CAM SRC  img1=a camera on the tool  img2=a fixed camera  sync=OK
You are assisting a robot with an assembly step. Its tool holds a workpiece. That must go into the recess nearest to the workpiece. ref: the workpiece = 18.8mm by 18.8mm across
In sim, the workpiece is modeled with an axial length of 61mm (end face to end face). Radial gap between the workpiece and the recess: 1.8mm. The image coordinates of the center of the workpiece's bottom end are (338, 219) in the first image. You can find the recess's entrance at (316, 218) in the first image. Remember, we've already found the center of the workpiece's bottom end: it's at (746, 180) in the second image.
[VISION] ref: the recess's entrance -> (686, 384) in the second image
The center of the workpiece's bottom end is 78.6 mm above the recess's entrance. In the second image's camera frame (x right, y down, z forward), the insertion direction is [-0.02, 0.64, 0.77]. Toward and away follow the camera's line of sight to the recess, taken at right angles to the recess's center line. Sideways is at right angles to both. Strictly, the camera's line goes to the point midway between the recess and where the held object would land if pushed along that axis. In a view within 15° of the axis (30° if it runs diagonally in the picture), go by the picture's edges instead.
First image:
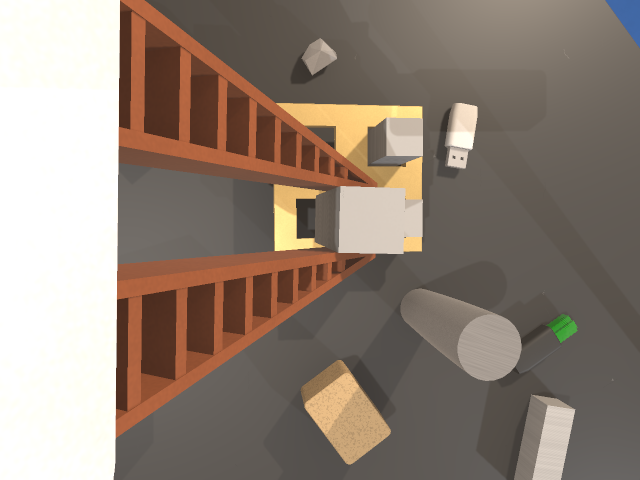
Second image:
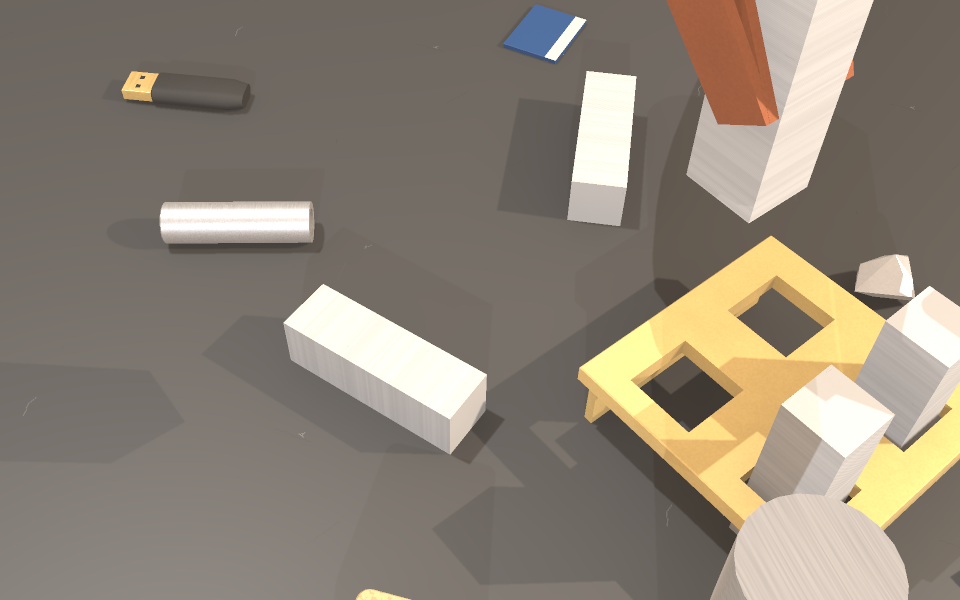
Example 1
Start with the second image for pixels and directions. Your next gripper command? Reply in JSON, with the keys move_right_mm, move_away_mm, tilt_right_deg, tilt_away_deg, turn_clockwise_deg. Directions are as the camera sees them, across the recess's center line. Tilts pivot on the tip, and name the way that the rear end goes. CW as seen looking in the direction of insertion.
{"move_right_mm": 0.1, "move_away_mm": 0.1, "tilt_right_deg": 0, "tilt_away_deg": 0, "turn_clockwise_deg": -2}

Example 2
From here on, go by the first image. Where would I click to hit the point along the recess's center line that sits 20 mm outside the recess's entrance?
(320, 218)

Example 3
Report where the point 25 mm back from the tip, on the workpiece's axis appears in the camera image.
(349, 219)

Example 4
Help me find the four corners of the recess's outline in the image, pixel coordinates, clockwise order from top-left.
(296, 198), (335, 198), (336, 238), (296, 238)

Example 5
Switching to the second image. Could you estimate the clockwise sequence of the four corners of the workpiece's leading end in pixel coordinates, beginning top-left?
(686, 174), (744, 141), (807, 186), (748, 223)

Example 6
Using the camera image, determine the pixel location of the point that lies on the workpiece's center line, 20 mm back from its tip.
(767, 110)

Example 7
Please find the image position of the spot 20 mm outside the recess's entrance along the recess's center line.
(699, 341)

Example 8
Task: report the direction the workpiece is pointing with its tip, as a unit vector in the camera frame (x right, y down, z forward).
[-0.02, 0.64, 0.77]

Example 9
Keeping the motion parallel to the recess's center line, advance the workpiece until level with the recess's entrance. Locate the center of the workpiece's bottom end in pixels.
(686, 385)

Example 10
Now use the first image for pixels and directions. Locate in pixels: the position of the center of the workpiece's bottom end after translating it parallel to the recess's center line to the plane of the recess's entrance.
(316, 218)
